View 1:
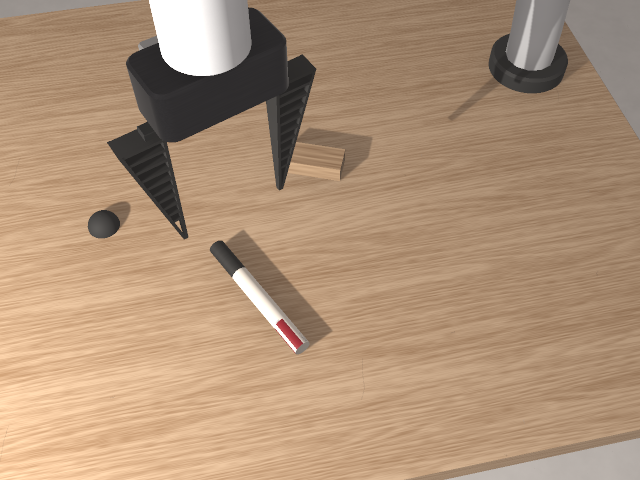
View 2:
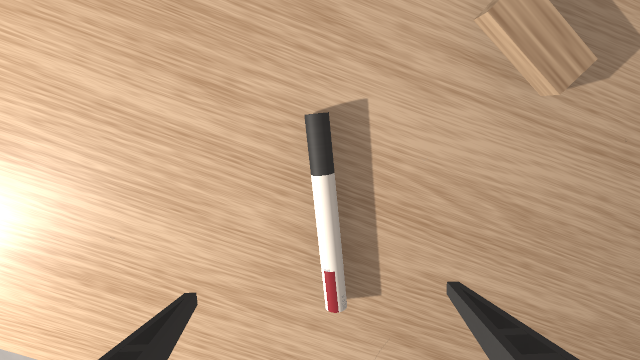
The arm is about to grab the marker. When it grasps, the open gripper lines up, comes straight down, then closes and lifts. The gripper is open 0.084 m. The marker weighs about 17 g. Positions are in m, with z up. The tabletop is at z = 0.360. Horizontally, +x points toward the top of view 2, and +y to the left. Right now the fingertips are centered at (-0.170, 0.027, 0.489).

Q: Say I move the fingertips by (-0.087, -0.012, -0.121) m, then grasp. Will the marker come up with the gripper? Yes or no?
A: No
